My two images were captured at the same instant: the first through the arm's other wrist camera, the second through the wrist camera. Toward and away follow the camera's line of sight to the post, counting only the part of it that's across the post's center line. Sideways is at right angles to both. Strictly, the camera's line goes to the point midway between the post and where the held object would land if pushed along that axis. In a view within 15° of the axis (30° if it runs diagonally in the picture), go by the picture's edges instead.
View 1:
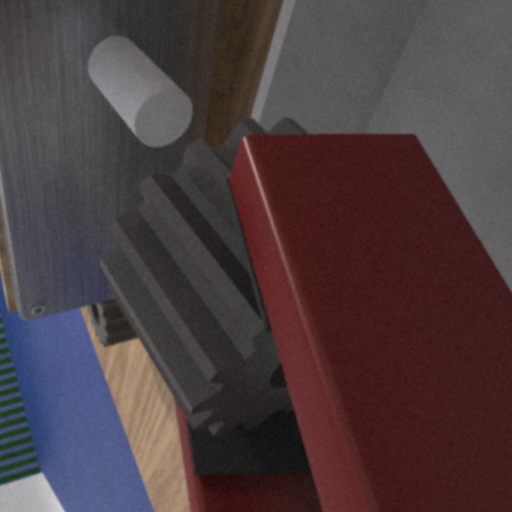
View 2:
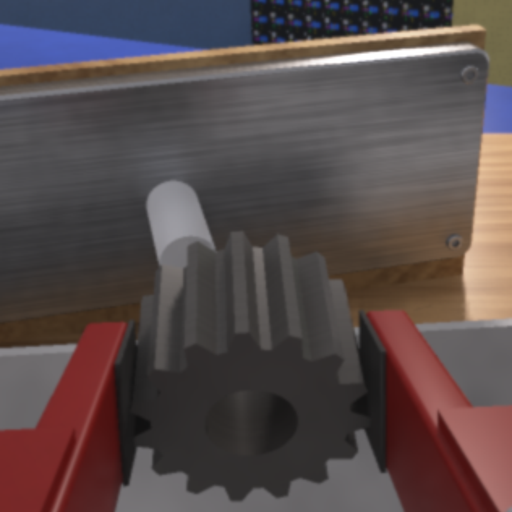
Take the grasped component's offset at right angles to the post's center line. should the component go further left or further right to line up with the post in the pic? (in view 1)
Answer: further right
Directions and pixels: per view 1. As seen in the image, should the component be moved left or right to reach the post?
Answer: Right
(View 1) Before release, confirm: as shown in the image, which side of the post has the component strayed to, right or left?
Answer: Left
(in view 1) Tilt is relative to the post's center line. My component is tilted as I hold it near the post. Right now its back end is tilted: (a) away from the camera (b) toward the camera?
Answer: a
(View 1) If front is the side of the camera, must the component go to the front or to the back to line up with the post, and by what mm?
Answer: To the back, 9 mm.
